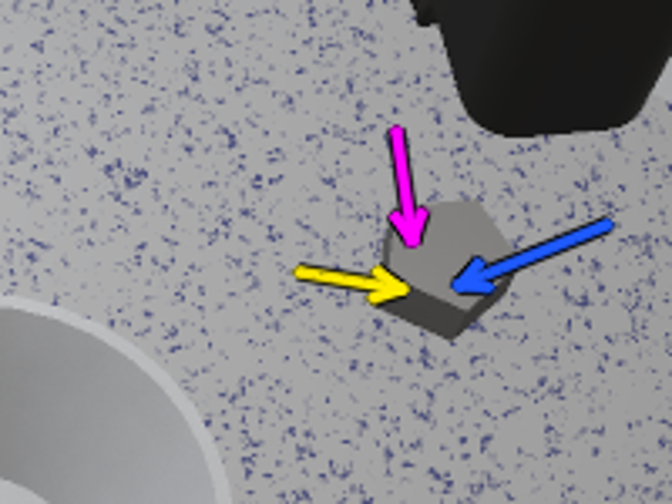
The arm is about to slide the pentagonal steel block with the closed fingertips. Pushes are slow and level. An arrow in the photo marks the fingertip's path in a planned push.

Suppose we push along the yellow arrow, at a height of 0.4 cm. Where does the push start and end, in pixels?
From (299, 272) to (401, 289)

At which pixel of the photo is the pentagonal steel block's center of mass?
(442, 266)

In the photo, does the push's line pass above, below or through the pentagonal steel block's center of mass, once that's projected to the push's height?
Below it

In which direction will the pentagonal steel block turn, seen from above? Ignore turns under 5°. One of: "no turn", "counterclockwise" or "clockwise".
counterclockwise
